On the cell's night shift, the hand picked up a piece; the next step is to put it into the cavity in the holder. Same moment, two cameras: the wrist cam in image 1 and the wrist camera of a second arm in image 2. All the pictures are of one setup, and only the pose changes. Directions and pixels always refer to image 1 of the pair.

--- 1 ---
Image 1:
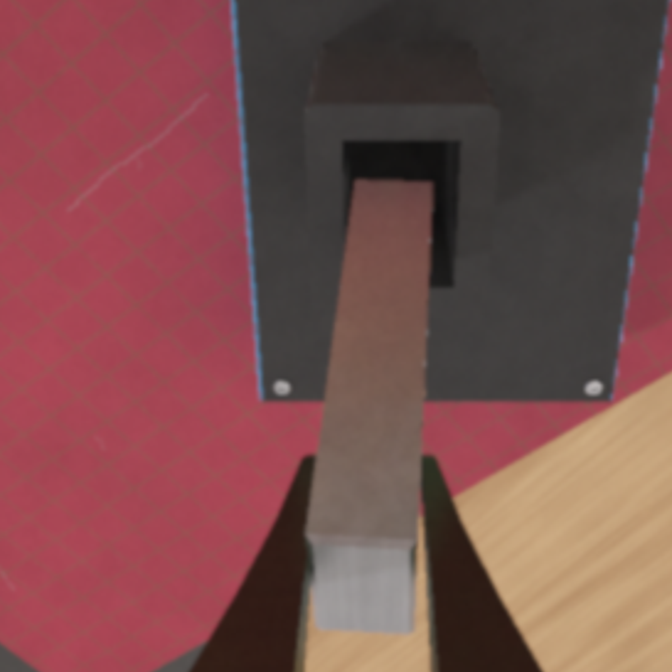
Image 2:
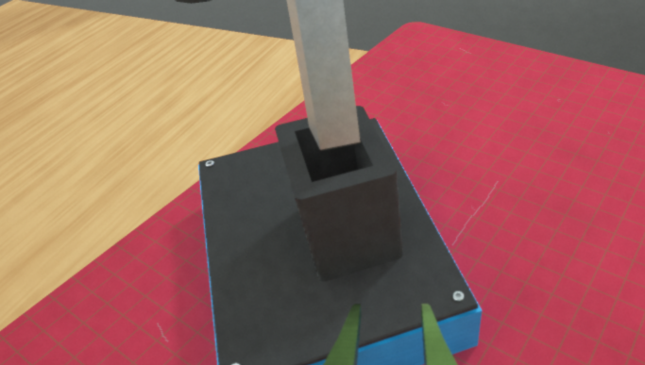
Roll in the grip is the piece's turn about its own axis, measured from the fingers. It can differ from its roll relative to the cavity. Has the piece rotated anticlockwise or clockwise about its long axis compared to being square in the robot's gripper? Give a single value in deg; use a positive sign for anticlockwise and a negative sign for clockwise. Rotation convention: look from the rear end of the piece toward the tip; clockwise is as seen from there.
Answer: 0
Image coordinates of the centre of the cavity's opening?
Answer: [400, 217]

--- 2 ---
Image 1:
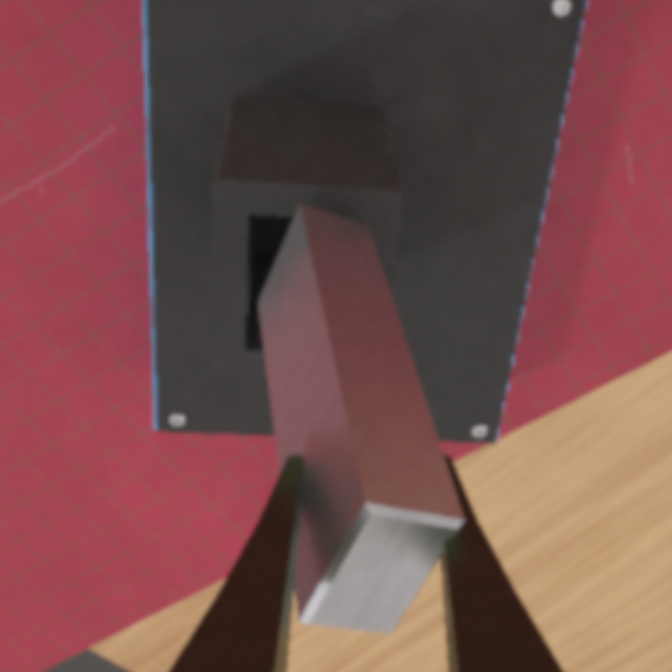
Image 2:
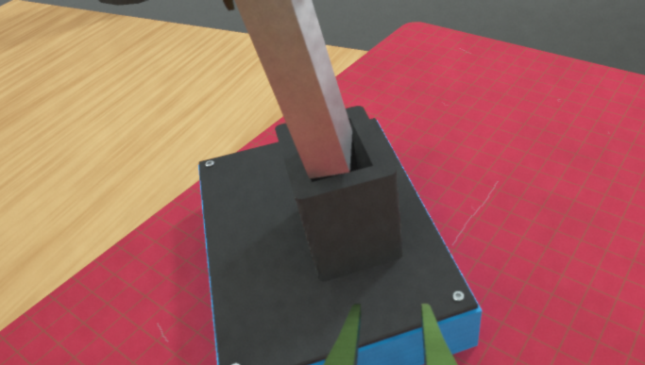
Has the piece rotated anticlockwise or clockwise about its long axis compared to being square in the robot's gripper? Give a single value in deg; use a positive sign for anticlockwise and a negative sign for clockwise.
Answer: -23
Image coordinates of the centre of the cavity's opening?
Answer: [302, 288]

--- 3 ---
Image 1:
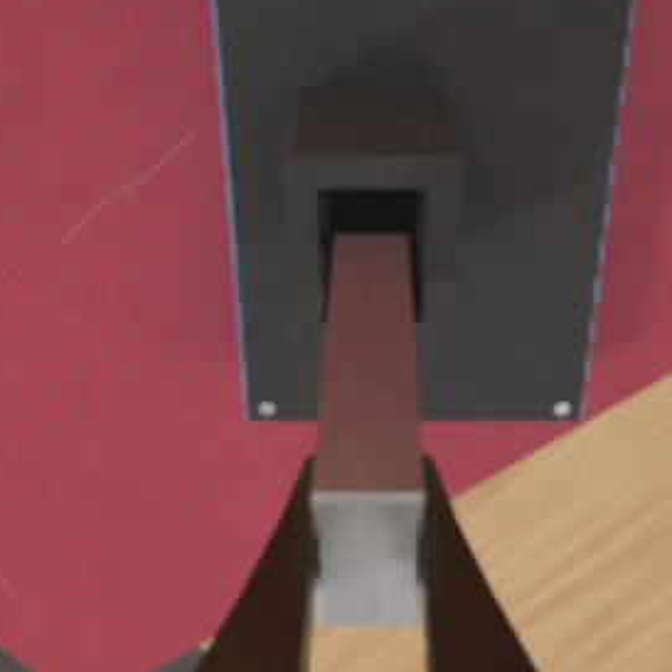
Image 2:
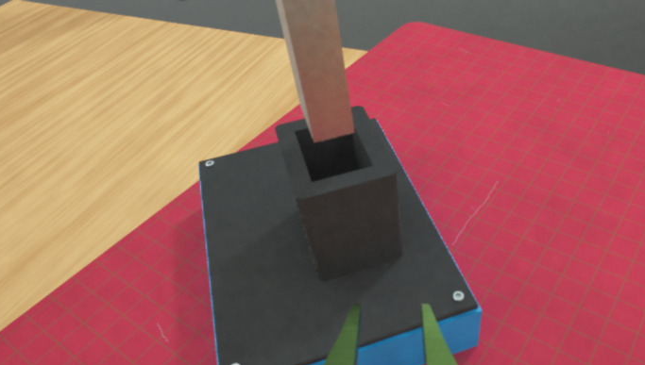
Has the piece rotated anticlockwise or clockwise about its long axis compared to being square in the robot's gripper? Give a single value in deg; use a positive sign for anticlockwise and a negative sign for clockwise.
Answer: 0
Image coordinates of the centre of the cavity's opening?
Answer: [371, 258]
